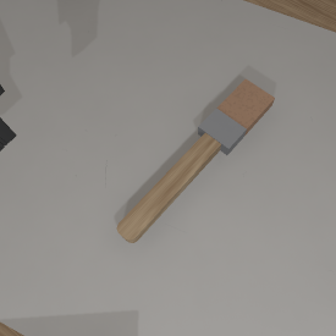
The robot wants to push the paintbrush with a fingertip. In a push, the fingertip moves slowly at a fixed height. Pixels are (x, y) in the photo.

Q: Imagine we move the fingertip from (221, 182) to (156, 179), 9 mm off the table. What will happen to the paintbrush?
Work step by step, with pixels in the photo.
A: In the photo, it goes mostly left.
The center of mass is at (207, 147).
The push's line passes below the center of mass.
Pushing left, below the center of mass, turns it clockwise.
Answer: It slides, and turns clockwise by about 20° (seen from above).
